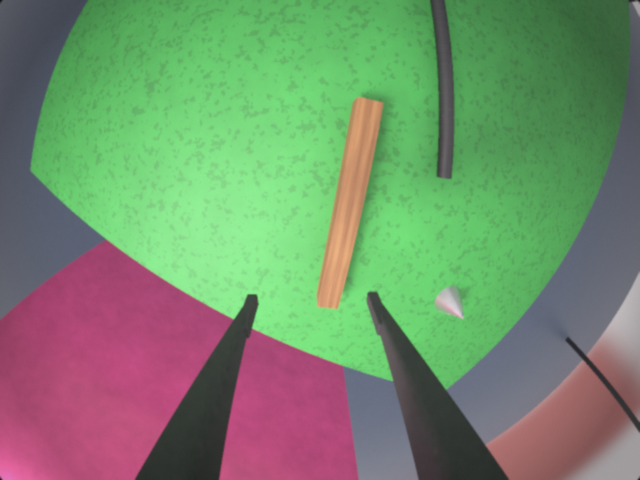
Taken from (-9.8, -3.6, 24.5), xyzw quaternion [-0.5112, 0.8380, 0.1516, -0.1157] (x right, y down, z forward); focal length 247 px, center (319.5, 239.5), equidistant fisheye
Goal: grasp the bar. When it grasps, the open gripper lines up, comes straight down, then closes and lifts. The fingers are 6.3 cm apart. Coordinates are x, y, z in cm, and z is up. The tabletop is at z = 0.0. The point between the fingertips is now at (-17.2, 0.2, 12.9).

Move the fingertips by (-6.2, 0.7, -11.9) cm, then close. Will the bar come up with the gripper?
Yes

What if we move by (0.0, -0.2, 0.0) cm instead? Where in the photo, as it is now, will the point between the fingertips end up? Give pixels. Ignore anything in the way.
(315, 297)

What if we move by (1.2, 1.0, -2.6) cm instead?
(290, 268)

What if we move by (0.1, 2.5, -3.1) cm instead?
(279, 286)

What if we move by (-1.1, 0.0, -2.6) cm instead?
(319, 288)

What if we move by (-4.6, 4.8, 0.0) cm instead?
(283, 367)

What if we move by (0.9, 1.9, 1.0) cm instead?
(274, 310)

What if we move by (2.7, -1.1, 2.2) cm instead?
(306, 274)

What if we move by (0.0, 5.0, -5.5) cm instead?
(257, 282)
